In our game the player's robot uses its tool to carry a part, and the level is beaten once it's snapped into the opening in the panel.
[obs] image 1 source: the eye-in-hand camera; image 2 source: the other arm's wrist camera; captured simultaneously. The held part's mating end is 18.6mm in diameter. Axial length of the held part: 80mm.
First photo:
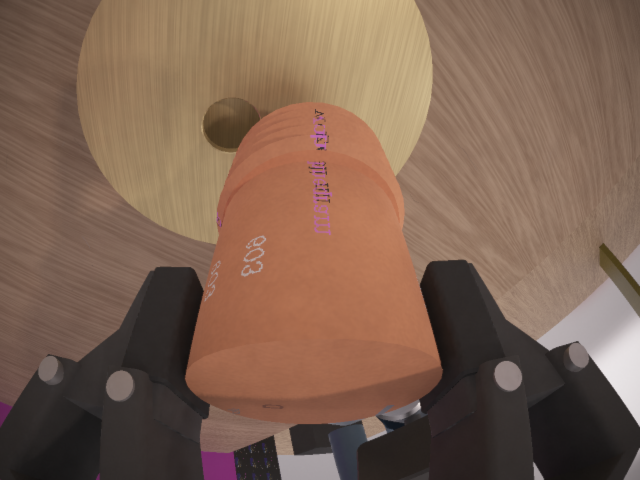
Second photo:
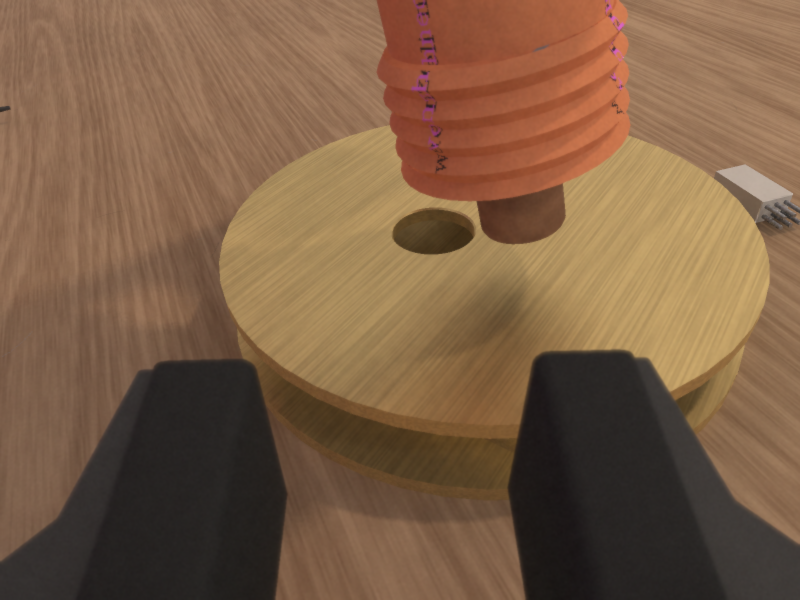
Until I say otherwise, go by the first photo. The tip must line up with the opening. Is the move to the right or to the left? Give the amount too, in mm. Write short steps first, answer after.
Tip at (308, 152), opening at (231, 126)
Gap along the axis ≈ 12.8 mm
Pushed straight in, it lands at (302, 138)
Its miss has a component of 67.3 px to the right
Scale that way ≈ 2.73 px/mm
Offset = 67.3 / 2.73 = 24.7 mm
Answer: 24.7 mm left

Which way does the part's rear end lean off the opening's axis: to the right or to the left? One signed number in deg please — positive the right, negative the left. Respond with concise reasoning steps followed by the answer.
Tip at (308, 152)
50 mm back along its center line: (311, 261)
If it were straight, that would be at (351, 254)
The difference has a component of 40.5 px to the left
At about 4.58 px/mm, that's 40.5 / 4.58 = 8.8 mm
Its rear end leans asin(8.8 / 50) = 10° that way, so its tip points to the right
Answer: -10

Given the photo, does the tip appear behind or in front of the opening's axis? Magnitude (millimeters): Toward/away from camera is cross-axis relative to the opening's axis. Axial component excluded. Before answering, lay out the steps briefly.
The first photo: tip at (308, 152), opening at (231, 126)
The second photo: tip at (523, 222), opening at (433, 229)
Let g be the gap along the axis, d the offset away from the first photo's camera, and s the offset to the right in the first photo
s ≈ 24.6 mm
In the first photo it looks 6.9 mm out along the axis: 0.35 g + 0.89 d - 0.28 s = 6.9
In the second photo it looks 0.9 mm out along the axis: 0.84 g - 0.52 d - 0.17 s = 0.9
Solving: g = 12.6 mm, d = 10.5 mm
Answer: 10.5 mm behind
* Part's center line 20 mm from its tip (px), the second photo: (511, 138)
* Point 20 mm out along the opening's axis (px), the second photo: (431, 159)
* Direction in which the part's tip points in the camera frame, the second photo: [0.23, 0.79, 0.57]
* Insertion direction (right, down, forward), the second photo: [0.06, 0.77, 0.63]
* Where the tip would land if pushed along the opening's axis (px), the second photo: (519, 268)

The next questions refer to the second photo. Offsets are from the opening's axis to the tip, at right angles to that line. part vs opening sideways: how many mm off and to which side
21.3 mm, right
